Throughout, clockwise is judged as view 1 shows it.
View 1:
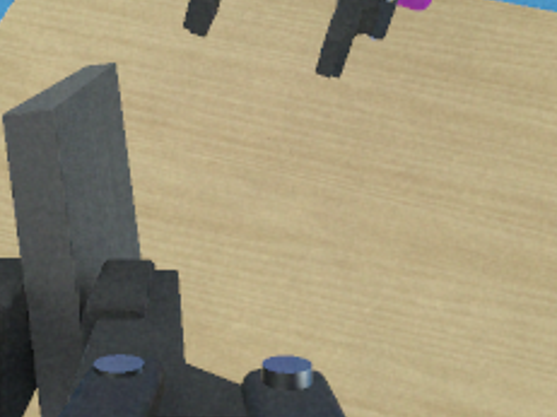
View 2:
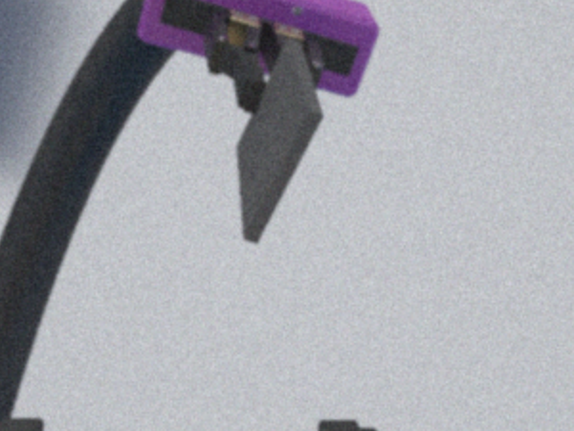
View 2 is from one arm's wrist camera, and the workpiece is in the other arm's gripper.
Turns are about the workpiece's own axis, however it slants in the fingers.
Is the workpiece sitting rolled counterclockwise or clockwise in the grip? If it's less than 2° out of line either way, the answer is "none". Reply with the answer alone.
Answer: counterclockwise
